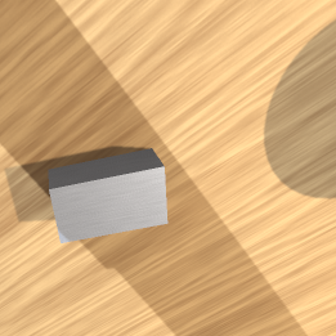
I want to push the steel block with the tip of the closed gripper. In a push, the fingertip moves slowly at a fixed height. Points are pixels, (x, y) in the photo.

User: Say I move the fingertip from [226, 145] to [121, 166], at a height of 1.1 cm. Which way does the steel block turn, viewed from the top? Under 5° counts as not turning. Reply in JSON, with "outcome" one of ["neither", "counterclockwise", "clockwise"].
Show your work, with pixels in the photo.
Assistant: In the photo, it goes mostly left.
The center of mass is at [106, 195].
The push's line passes above the center of mass.
Pushing left, above the center of mass, turns it counterclockwise.
Answer: {"outcome": "counterclockwise"}
